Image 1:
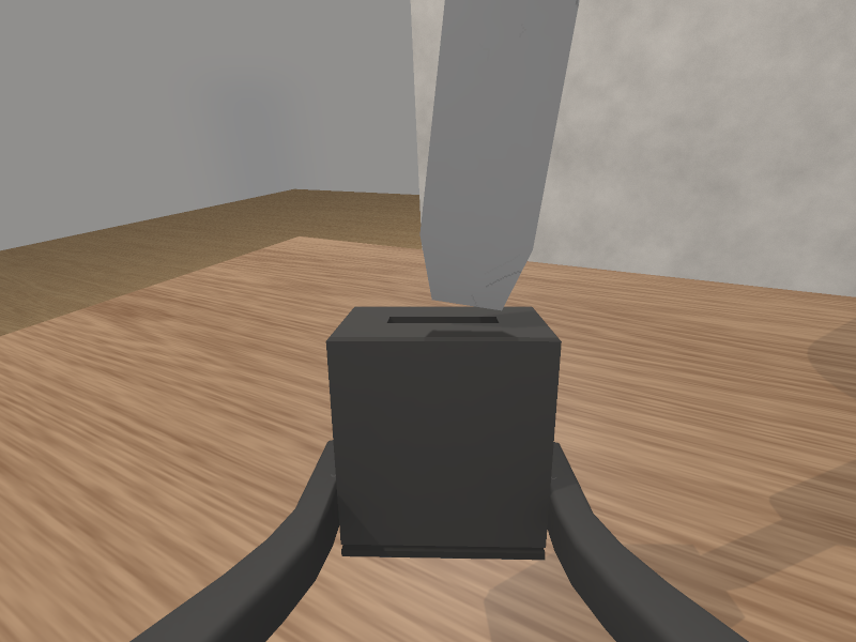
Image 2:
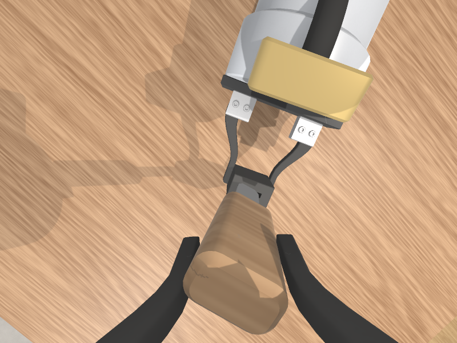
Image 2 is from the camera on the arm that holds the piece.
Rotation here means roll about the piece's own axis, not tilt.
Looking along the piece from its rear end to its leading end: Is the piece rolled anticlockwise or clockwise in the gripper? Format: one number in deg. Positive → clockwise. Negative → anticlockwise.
30.4
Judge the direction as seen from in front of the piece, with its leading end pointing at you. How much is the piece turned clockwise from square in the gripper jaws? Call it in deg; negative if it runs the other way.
-30.4
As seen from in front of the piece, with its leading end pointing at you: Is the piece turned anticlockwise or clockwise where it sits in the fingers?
anticlockwise
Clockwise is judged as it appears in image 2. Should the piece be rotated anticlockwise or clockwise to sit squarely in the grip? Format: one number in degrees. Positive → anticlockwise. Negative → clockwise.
30.4
